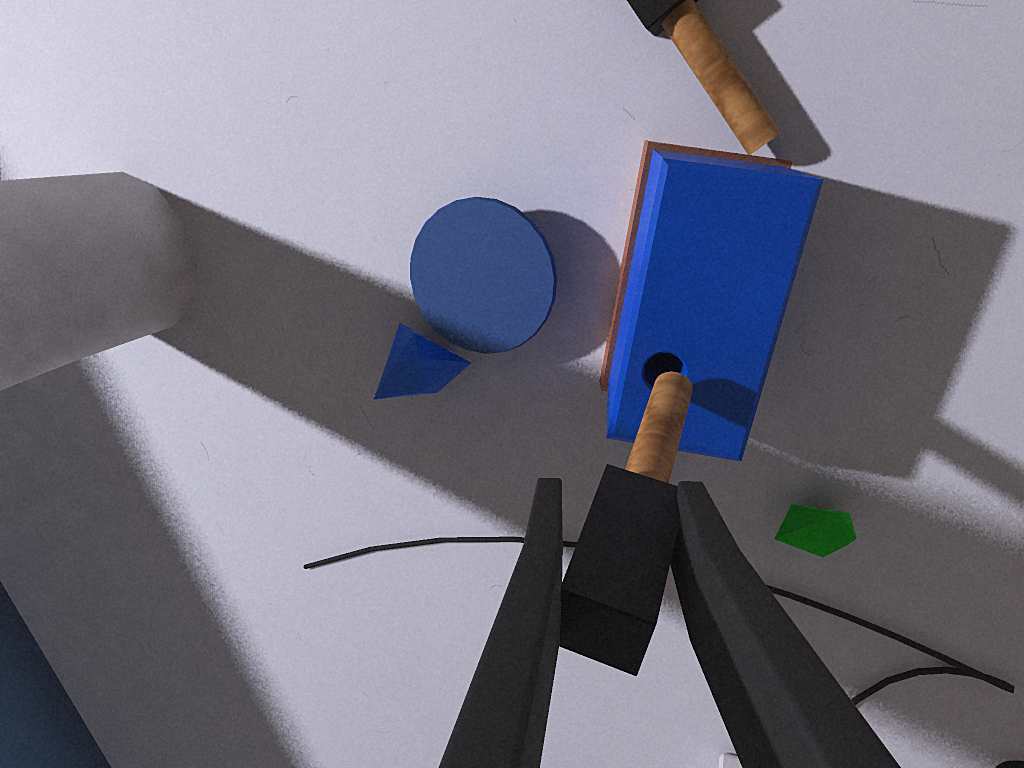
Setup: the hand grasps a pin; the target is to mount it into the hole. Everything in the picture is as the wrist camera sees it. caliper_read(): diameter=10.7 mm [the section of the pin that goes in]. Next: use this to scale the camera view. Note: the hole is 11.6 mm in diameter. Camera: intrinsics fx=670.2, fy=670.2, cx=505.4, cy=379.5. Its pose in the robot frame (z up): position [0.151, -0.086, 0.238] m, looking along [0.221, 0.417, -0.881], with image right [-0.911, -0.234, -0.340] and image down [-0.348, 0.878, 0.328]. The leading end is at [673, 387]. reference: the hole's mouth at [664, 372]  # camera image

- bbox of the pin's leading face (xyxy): [654, 371, 692, 402]
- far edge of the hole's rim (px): [668, 390]
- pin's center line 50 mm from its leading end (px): [636, 511]
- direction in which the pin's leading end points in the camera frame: [0.36, -0.55, 0.75]
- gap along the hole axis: 6.0 mm
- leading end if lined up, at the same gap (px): [665, 380]
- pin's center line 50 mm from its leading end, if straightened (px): [692, 475]
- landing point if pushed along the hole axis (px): [671, 379]
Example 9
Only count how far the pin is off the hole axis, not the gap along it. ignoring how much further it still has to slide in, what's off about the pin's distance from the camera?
it's too far
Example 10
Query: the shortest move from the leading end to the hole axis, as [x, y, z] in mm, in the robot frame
[2.7, -1.5, 0.5]
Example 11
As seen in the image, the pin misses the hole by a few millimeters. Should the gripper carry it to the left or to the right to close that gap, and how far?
To the left, 1.6 mm
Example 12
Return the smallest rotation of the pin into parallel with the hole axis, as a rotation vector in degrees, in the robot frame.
[16, -9, 3]
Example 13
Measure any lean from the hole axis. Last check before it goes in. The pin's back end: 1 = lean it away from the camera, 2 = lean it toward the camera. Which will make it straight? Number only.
2
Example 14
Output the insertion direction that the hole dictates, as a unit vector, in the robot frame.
[0.20, 0.03, -0.98]
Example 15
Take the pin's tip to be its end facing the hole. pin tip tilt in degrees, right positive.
16
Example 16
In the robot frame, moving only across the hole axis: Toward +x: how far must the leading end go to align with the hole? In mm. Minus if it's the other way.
+2.7
